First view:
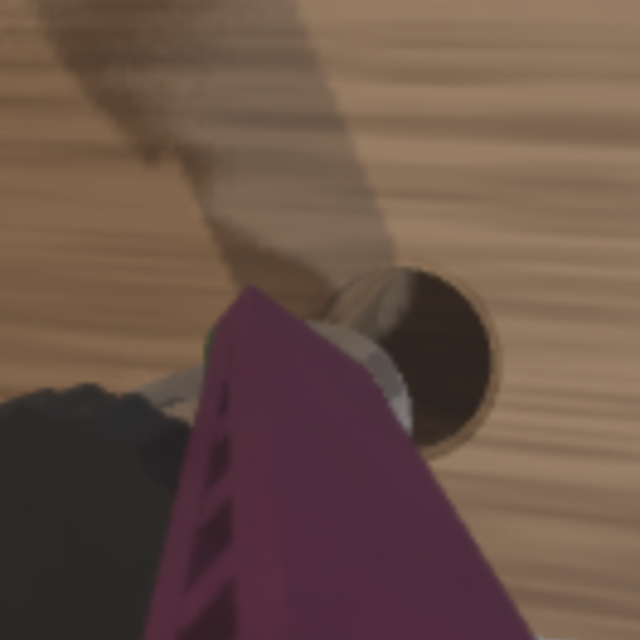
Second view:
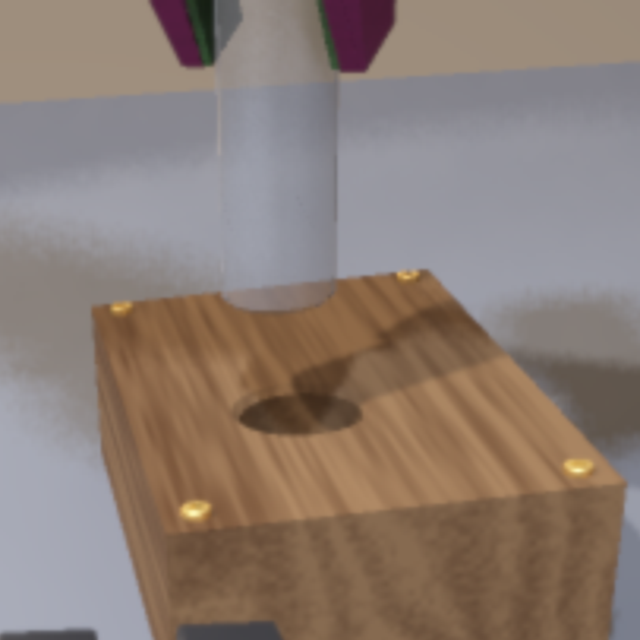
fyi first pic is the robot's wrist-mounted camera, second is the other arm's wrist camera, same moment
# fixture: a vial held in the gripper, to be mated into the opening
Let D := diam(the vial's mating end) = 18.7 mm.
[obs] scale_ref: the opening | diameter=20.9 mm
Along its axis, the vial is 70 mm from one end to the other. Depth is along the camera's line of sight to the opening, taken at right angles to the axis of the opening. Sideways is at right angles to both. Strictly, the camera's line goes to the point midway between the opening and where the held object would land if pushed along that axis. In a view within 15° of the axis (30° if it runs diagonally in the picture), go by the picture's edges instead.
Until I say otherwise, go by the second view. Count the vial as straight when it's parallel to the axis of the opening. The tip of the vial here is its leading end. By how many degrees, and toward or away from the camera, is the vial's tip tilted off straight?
2 degrees, away from the camera.

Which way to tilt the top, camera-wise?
Away from the camera.

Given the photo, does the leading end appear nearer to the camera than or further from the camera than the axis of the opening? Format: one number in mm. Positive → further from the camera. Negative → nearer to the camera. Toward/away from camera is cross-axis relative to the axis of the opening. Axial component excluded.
2

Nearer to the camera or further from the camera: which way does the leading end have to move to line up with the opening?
Nearer

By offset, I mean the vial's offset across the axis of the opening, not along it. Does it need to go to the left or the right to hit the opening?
right

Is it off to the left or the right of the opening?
left
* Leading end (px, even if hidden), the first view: (322, 412)
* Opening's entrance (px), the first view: (395, 361)
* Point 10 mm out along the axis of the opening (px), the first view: (372, 372)
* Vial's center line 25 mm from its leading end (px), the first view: (248, 457)
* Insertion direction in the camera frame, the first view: [0.37, -0.11, 0.92]
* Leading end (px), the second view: (278, 296)
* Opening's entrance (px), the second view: (300, 408)
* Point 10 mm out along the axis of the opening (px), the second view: (301, 351)
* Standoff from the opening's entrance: 19 mm
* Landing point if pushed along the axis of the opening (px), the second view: (279, 404)
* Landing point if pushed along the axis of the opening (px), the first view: (371, 387)

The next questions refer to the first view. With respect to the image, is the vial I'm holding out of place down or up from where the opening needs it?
down

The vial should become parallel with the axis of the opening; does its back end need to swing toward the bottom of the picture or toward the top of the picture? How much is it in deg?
1 degree up
